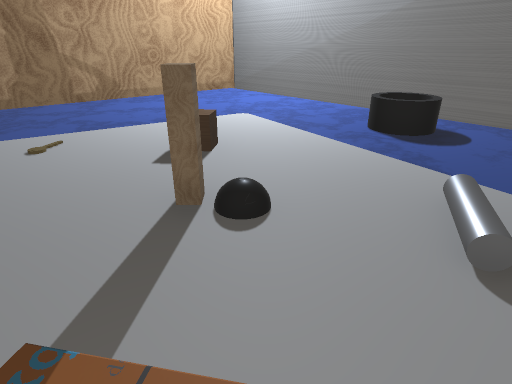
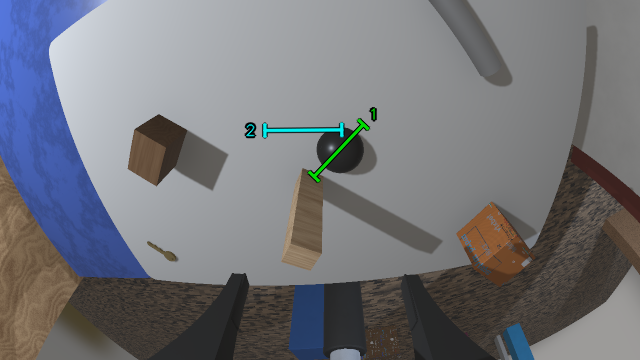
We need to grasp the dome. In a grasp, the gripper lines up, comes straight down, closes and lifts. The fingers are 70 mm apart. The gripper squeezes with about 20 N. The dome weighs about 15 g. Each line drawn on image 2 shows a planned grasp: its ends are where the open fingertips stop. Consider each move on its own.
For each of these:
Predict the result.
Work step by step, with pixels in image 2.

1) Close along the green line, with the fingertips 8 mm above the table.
Open fingertips: (314, 176) and (363, 124)
Way in: a finger hits the tall wooden block at (313, 251).
Answer: A finger hits the tall wooden block on the way in.

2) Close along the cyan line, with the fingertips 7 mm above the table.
Open fingertips: (264, 130) and (341, 129)
Way in: a finger hits the dome at (342, 136).
Answer: A finger hits the dome on the way in.
